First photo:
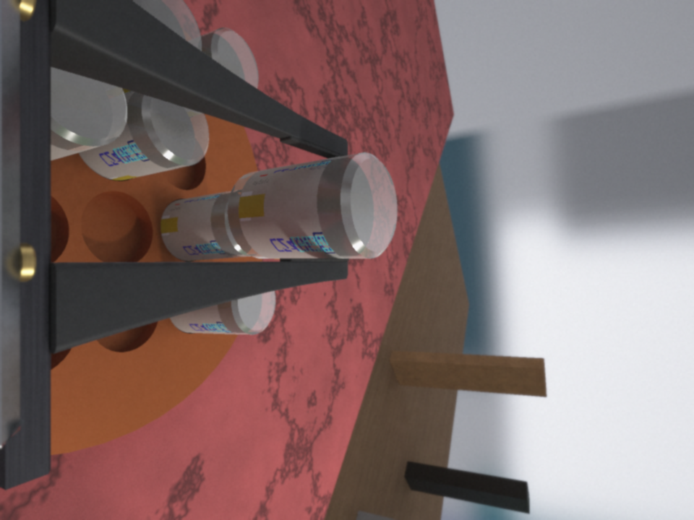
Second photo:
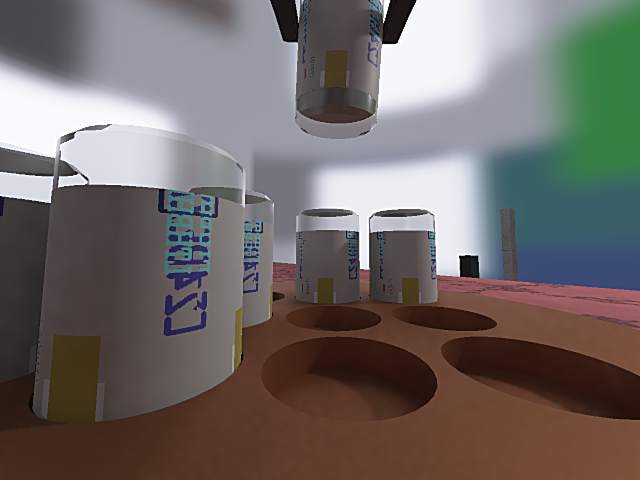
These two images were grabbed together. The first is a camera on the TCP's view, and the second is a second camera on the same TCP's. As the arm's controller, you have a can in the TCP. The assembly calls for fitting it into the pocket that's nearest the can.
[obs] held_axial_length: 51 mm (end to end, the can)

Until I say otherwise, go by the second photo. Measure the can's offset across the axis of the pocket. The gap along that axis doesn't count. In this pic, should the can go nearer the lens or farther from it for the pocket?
Nearer

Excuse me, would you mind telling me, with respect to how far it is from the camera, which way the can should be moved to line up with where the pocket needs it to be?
Nearer the camera

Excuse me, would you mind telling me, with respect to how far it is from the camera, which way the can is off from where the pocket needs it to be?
Too far from the camera

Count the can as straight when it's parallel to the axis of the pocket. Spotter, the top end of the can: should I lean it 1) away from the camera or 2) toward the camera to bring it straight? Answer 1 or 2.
1

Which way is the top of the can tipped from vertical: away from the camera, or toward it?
toward

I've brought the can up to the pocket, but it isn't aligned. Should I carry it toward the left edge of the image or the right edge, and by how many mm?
The left edge, 1.0 mm

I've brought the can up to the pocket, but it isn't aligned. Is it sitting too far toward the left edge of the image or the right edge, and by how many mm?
The right edge, 1.0 mm

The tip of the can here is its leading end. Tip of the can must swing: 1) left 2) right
2

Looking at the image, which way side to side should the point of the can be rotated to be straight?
Right

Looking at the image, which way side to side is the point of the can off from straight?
Left
